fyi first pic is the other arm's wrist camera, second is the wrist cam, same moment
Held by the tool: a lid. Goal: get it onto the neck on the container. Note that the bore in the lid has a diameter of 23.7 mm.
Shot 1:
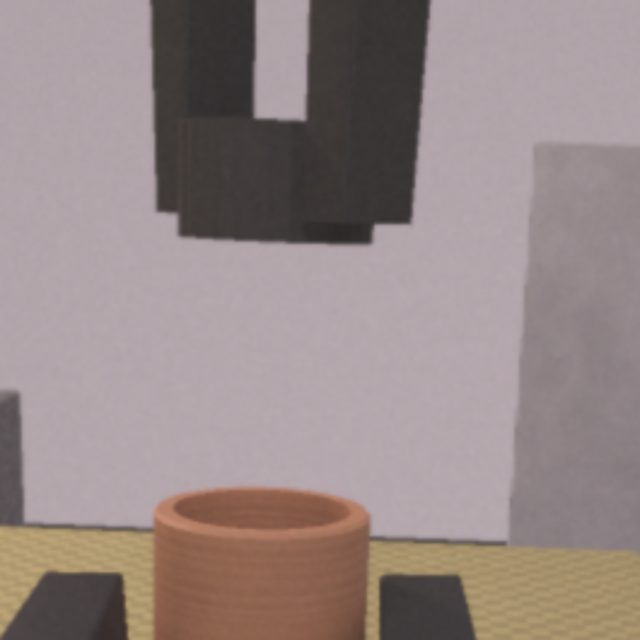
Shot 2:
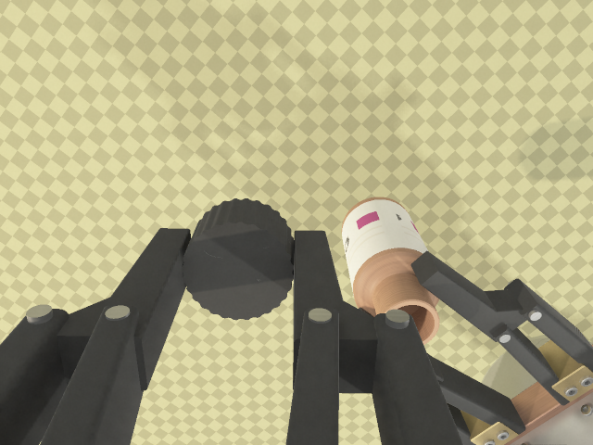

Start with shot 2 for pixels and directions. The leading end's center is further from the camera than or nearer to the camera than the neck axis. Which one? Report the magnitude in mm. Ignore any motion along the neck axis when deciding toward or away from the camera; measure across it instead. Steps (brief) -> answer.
Shot 2: leading end at (243, 245), neck at (410, 325)
Shot 1: leading end at (275, 240), neck at (262, 508)
Let g be the gap along the axis, d the offset away from shot 2's camera, and s the offset to the right in shot 2
s ≈ -49.7 mm
In shot 2 it looks -35.3 mm out along the axis: 0.61 g + 0.78 d + 0.17 s = -35.3
In shot 1 it looks 40.2 mm out along the axis: 0.97 g - 0.16 d - 0.15 s = 40.2
Solving: g = 24.9 mm, d = -53.9 mm
Final answer: 53.9 mm nearer
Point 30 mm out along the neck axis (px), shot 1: (269, 202)
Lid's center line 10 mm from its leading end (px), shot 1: (277, 170)
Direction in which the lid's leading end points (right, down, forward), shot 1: [-0.04, 0.96, 0.27]
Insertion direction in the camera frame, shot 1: [-0.04, 0.96, 0.27]
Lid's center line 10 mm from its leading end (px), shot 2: (240, 261)
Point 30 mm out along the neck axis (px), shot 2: (429, 381)
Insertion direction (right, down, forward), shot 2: [0.00, -0.41, 0.91]
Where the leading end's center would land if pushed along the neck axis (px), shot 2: (250, 212)
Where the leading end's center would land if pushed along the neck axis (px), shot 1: (272, 403)
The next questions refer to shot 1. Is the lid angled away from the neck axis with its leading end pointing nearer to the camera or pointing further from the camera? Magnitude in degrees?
0 degrees
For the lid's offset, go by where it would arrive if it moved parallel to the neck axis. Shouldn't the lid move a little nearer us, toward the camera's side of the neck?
Yes
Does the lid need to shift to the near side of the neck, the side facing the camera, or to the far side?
near
